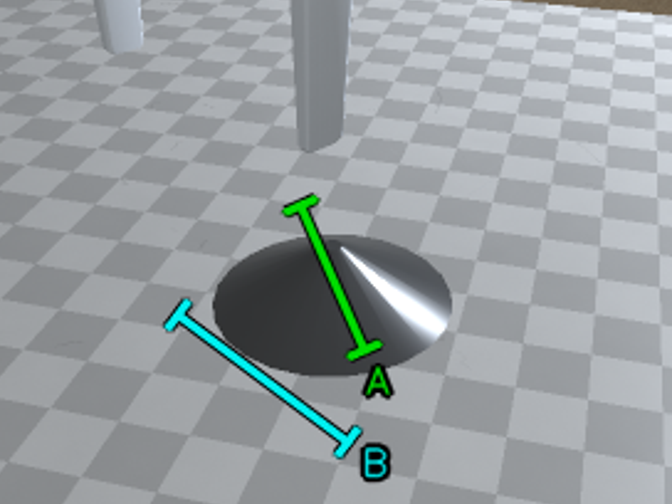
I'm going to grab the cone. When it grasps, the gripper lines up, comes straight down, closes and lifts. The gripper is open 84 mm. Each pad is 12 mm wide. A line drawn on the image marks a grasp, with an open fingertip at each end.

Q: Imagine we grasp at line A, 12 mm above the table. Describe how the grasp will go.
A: It slips out of the fingers as they lift.
